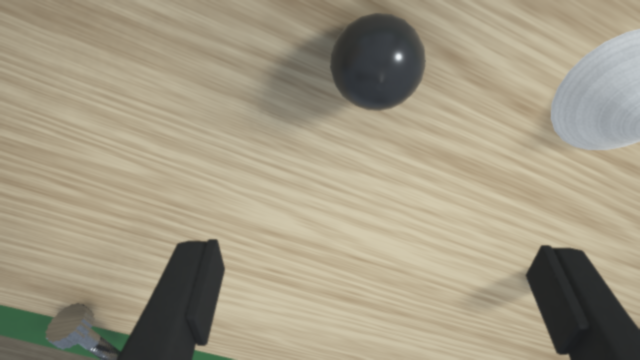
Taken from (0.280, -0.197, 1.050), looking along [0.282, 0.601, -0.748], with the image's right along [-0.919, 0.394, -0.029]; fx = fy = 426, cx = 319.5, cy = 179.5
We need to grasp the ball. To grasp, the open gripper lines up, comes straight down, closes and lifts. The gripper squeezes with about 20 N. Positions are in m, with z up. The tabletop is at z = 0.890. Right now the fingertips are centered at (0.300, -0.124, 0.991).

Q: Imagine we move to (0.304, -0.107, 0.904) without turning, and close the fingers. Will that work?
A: No

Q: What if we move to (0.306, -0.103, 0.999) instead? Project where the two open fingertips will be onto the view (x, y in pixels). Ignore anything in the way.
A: (241, 339) and (528, 346)

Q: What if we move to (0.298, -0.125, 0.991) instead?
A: (228, 249) and (541, 255)

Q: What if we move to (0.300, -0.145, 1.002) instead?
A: (144, 235) and (543, 243)

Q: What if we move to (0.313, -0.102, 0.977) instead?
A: (234, 270) and (473, 275)
